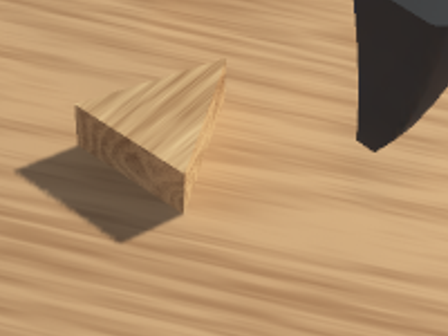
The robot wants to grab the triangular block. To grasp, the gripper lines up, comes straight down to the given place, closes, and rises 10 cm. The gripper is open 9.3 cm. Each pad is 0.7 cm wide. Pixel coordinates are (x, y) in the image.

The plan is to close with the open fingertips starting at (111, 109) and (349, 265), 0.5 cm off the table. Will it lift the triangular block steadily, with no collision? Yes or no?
Yes
